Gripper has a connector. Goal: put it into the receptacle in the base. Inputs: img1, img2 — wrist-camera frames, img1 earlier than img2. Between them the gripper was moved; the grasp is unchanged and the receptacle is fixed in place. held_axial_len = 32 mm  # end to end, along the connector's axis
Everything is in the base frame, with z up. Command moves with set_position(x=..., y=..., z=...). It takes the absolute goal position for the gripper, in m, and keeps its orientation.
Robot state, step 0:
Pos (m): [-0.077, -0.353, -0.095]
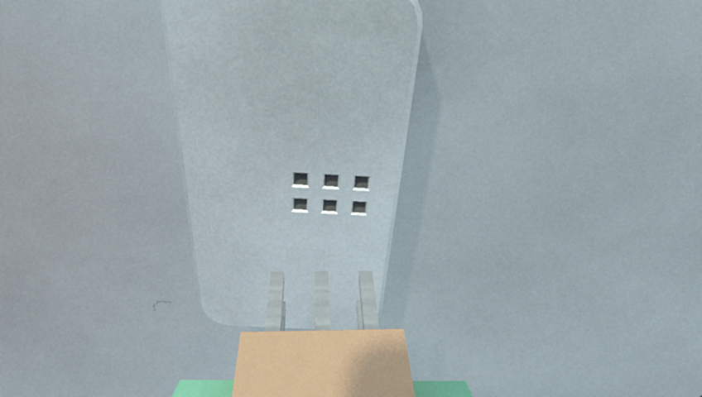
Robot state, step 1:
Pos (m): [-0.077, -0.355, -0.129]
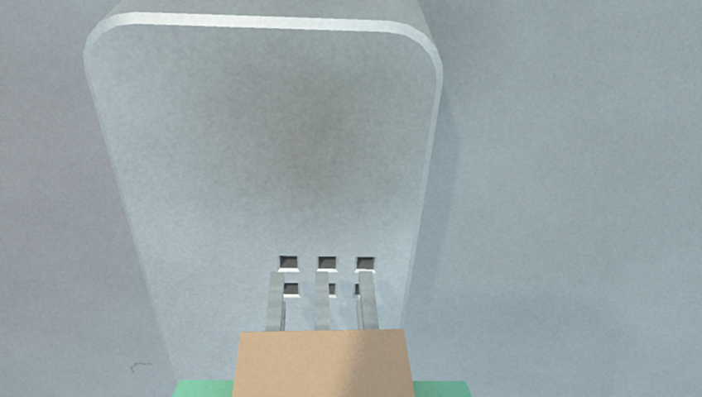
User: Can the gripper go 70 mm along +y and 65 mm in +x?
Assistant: set_position(x=-0.012, y=-0.285, z=-0.129)
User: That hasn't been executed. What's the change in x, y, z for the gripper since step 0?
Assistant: [0.000, -0.002, -0.034]
